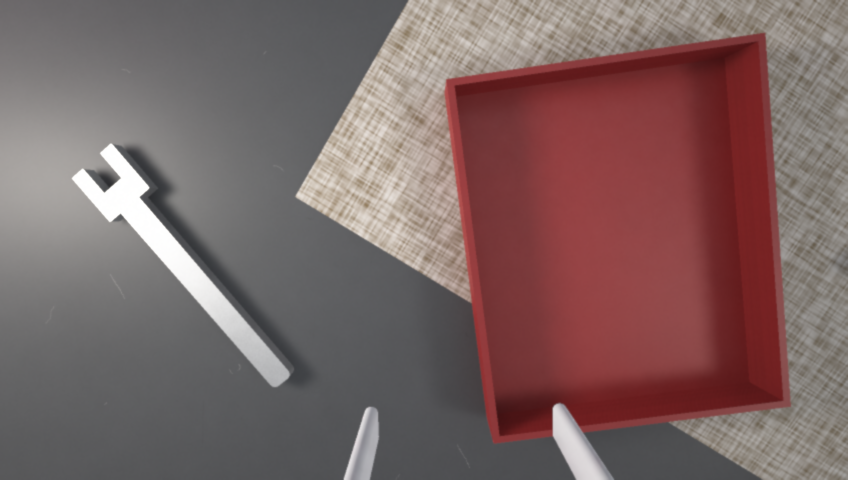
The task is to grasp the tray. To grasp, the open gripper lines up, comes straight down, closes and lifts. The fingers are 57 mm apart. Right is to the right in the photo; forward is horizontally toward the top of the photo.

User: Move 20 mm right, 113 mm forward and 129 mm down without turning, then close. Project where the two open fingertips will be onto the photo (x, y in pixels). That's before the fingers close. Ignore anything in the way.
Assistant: (435, 137) and (529, 134)

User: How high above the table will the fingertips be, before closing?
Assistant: 5 mm

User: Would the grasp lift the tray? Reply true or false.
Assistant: true

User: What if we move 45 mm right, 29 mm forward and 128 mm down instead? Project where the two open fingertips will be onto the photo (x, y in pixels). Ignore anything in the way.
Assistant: (474, 273) and (567, 271)

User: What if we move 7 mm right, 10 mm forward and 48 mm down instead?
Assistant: (406, 346) and (536, 343)

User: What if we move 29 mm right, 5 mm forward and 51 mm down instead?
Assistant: (457, 354) and (586, 351)

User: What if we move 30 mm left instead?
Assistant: (286, 424) and (460, 421)
